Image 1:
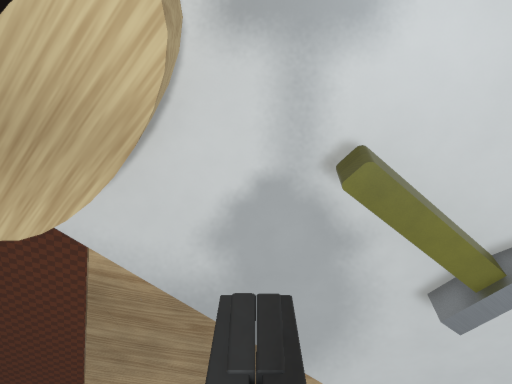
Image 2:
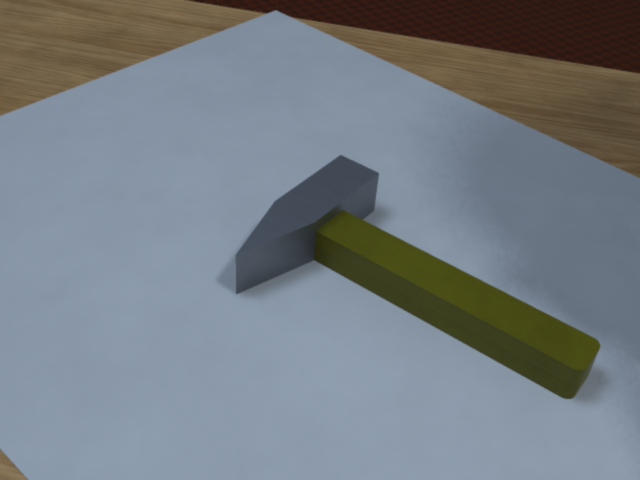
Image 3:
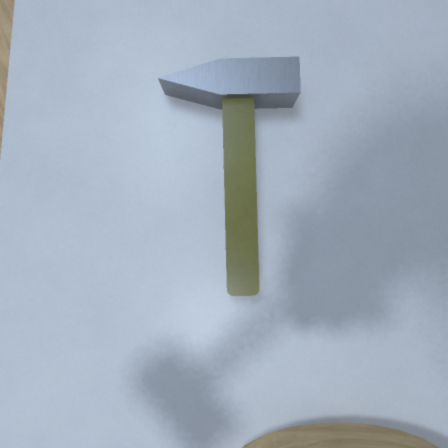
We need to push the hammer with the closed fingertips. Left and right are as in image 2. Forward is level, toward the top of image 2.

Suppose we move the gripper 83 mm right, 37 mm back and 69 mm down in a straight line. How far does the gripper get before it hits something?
All the way
